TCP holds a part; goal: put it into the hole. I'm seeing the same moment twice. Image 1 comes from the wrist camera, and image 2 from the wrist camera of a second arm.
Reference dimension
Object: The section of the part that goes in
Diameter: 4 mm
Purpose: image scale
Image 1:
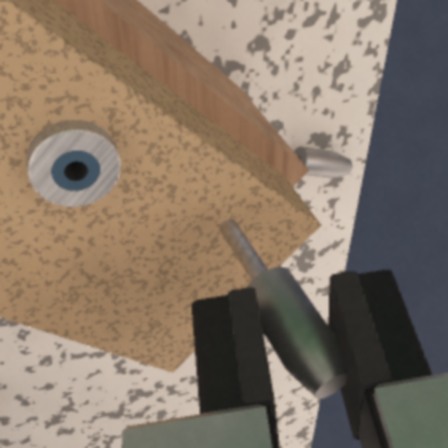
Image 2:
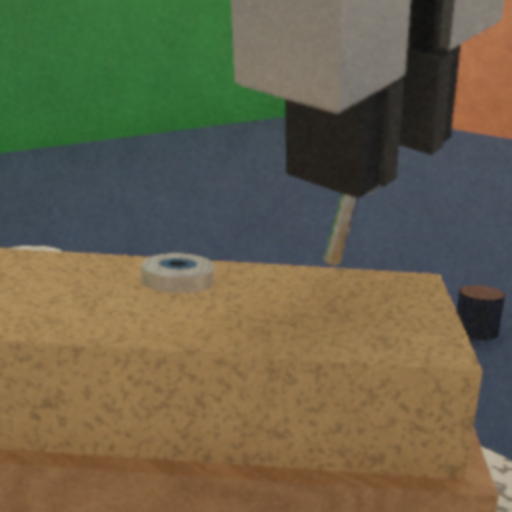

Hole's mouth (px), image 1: (76, 171)
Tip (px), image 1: (226, 224)
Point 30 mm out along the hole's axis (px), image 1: (106, 284)
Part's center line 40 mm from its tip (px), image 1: (328, 380)
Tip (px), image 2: (331, 262)
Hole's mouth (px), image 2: (178, 263)
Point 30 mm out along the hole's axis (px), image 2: (180, 124)
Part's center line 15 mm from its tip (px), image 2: (349, 198)
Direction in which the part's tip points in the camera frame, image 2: [-0.23, 0.88, 0.42]
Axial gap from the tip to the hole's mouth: 0.4 mm
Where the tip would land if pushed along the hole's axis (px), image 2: (331, 264)
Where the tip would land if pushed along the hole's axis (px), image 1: (226, 223)
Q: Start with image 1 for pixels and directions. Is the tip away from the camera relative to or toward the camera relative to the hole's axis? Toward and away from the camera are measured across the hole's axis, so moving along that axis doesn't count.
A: Away
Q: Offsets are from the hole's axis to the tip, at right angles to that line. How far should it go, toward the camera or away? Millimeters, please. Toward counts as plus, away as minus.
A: +25.9 mm
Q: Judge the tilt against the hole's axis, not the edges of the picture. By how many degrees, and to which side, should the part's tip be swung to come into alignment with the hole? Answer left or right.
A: 4 degrees, right
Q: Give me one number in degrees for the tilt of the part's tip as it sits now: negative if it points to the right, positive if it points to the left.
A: +4°
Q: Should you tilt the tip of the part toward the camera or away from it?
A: away
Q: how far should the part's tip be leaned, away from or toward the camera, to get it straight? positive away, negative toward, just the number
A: +10°
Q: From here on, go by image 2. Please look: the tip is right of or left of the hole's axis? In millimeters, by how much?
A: Right, 33.9 mm
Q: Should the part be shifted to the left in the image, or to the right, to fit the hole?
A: It should be shifted to the left.
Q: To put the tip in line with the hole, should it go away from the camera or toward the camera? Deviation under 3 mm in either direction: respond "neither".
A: Toward
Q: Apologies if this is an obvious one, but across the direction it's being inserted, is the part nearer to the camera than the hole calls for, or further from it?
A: further
